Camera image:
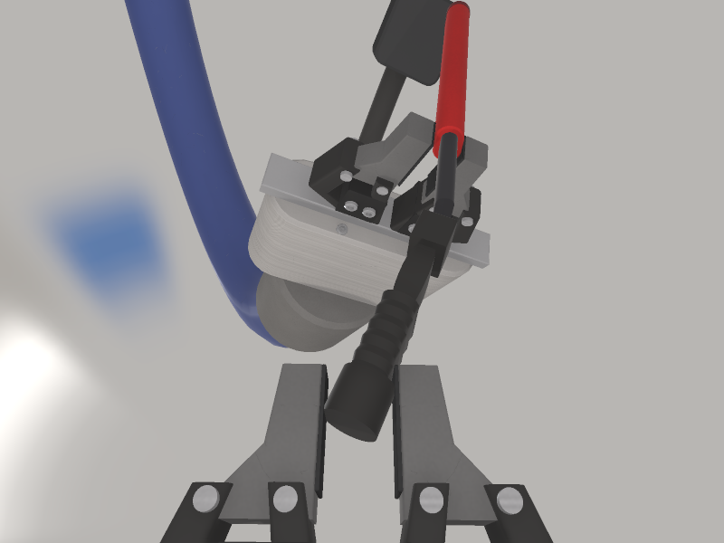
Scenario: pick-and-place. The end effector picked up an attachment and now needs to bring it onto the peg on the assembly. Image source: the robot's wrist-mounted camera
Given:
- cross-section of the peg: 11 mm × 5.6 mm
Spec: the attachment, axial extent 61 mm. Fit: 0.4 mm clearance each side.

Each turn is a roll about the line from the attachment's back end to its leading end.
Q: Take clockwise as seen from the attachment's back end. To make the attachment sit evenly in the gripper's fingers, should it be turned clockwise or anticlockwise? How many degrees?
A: Clockwise, 0.2°
